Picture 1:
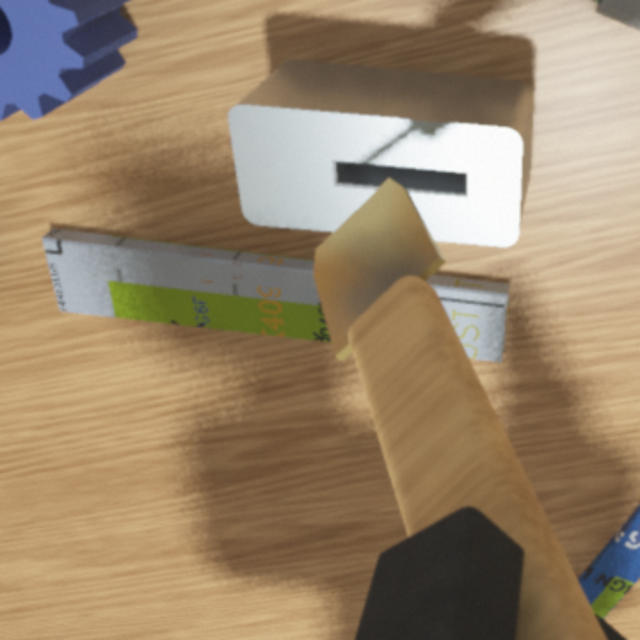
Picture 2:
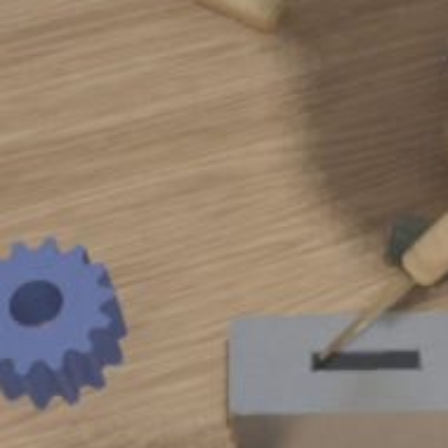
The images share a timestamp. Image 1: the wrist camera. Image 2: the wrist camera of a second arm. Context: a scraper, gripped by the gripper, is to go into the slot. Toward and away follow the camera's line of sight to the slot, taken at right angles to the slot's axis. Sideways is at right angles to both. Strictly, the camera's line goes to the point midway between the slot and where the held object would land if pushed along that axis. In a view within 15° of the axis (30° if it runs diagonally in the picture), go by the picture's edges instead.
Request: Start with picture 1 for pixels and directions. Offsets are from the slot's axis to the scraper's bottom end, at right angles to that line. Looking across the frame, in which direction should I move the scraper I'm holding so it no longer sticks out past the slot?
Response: To the right.
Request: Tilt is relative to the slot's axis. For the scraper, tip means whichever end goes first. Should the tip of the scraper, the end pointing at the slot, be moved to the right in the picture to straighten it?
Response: Yes
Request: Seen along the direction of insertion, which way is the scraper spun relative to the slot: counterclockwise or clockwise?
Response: It's spun counterclockwise.
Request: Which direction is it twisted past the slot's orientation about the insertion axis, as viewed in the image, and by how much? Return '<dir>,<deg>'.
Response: counterclockwise,43
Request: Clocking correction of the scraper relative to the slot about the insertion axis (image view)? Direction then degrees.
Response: CW 43 deg
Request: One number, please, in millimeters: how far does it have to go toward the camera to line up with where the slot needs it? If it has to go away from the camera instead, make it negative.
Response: +3.9 mm
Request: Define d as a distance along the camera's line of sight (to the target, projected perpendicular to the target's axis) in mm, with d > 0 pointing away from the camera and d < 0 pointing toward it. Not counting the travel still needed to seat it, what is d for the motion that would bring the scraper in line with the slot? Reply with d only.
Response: -3.9
